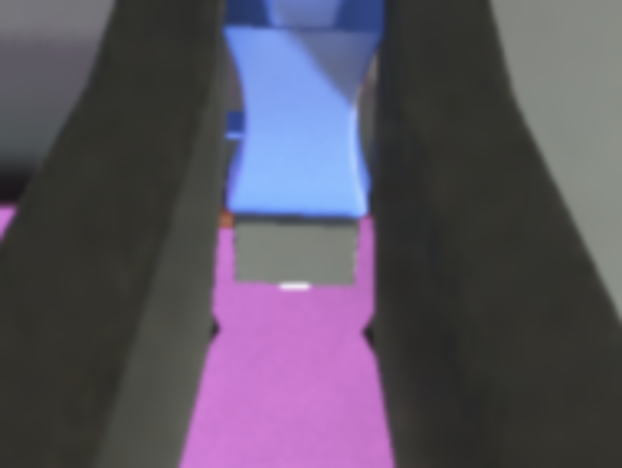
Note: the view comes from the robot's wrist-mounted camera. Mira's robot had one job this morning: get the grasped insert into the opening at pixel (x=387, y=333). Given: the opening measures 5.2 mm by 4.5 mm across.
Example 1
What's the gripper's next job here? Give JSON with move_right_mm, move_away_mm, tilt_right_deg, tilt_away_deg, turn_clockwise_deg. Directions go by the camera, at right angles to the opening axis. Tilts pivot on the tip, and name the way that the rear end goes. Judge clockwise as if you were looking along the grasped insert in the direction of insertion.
{"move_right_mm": 8.6, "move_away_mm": 1.6, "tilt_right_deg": -1, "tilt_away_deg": 0, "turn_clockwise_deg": 0}
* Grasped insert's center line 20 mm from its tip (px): (297, 182)
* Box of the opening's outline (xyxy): [362, 310, 413, 356]
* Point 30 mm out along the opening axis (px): (396, 217)
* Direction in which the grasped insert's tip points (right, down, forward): [-0.01, 0.48, 0.88]
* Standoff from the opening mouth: 21.3 mm
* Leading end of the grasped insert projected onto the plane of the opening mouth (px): (297, 347)
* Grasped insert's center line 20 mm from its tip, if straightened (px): (292, 180)
